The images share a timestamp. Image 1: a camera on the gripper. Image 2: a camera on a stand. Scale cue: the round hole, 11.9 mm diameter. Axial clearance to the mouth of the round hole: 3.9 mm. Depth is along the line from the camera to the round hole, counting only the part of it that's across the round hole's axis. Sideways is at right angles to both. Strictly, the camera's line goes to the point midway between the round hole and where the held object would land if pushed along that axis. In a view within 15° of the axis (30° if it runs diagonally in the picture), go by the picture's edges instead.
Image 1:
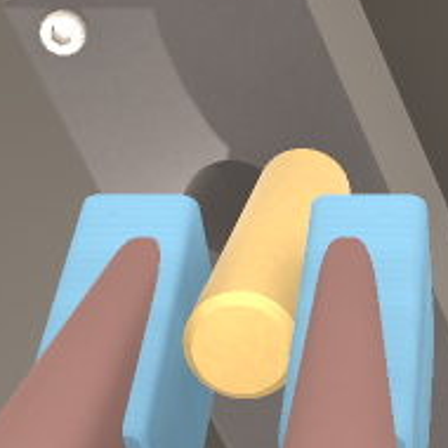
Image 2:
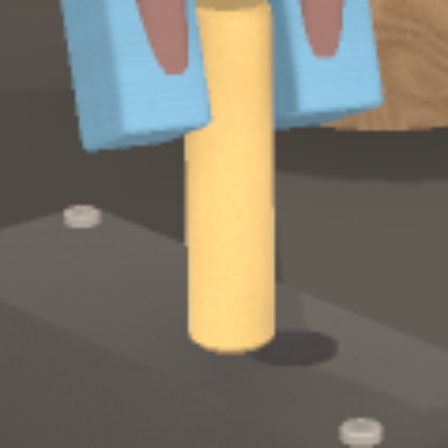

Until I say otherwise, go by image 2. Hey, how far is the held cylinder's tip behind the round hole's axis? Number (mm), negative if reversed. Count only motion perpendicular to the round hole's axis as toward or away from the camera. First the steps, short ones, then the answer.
Image 2: leading end at [232, 339], round hole at [292, 348]
Image 1: leading end at [305, 189], round hole at [233, 208]
Let g be the gap along the axis, d the offset away from image 2's camera, and s the offset to the right in image 2
s ≈ -7.3 mm
In image 2 it looks 1.1 mm out along the axis: 0.92 g + 0.38 d = 1.1
In image 1 it looks -5.5 mm out along the axis: 0.38 g + 0.91 d + 0.15 s = -5.5
Solving: g = 3.9 mm, d = -6.5 mm
So: -6.5
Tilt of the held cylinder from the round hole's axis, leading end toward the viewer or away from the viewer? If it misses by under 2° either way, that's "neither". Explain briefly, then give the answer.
Leading end at [232, 339]
30 mm back along its center line: [228, 104]
If it were straight, that would be at [228, 104]
The difference has a component of 0.0 px away from the viewer
At about 2.64 px/mm, that's 0.0 / 2.64 = 0.0 mm
Its back end leans asin(0.0 / 30) = 0° that way
So: neither
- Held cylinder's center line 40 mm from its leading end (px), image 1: [245, 337]
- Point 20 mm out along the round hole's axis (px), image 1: [199, 274]
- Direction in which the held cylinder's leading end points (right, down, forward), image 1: [0.00, -0.33, 0.94]
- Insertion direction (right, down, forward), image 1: [0.00, -0.33, 0.94]
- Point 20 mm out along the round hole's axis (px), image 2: [290, 196]
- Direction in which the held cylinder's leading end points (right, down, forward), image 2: [-0.01, 0.91, 0.40]
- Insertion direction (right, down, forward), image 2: [-0.01, 0.91, 0.40]
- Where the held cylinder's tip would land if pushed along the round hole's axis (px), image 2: [232, 368]
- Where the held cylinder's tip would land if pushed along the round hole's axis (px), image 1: [309, 178]
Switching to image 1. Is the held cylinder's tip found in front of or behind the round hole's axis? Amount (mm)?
In front, 7.3 mm
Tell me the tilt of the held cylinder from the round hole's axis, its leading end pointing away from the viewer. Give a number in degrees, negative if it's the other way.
0
